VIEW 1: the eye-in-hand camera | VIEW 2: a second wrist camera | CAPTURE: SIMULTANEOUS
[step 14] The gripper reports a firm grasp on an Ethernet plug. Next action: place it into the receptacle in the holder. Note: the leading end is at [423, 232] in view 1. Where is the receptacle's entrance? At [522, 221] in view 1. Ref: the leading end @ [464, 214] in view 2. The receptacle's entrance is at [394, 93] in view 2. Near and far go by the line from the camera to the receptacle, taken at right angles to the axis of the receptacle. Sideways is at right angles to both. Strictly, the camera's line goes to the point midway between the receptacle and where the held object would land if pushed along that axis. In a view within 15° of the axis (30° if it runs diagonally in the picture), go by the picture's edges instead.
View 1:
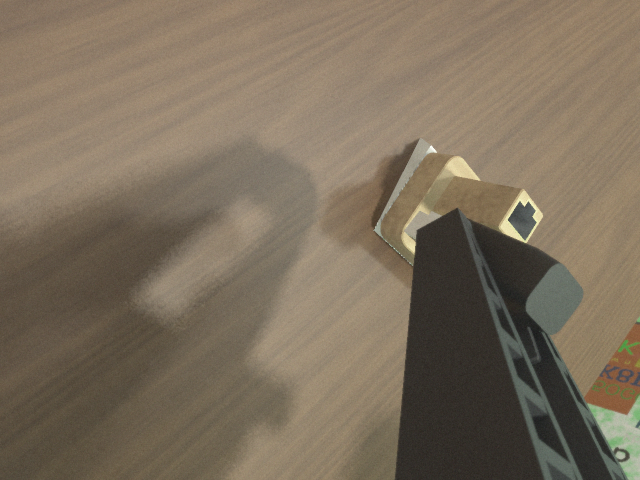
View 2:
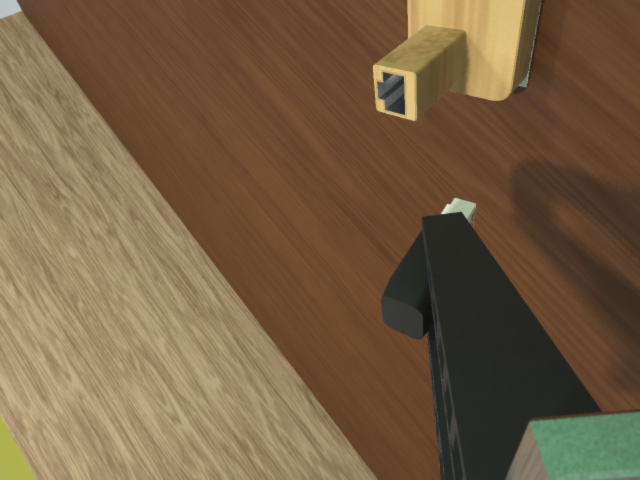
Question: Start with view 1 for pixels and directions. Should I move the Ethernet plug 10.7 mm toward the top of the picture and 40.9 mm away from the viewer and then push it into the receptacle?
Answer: No. Swing the Ethernet plug's tail end 6 degrees toward the top of the picture and 3 degrees away from the viewer, pivoting on its leading end. Then make that move, and slide it straight in.
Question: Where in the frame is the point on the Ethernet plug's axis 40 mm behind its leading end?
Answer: [543, 294]
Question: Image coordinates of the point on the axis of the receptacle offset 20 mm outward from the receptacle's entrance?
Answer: [582, 236]
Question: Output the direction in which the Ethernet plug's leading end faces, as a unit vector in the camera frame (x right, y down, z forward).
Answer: [-0.46, -0.32, 0.83]
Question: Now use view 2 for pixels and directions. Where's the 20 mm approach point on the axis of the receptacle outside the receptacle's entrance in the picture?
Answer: [352, 129]
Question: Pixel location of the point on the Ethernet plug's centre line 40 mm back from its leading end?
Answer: [406, 310]
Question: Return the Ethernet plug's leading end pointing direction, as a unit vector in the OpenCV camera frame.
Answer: [0.54, -0.66, 0.51]
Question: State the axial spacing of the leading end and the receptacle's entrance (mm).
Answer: 2.4 mm
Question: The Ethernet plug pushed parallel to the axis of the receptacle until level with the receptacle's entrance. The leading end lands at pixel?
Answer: [468, 209]
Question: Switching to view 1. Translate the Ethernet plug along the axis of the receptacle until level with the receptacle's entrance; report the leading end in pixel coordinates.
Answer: [417, 230]
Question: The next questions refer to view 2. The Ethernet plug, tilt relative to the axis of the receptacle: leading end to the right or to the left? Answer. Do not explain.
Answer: Left
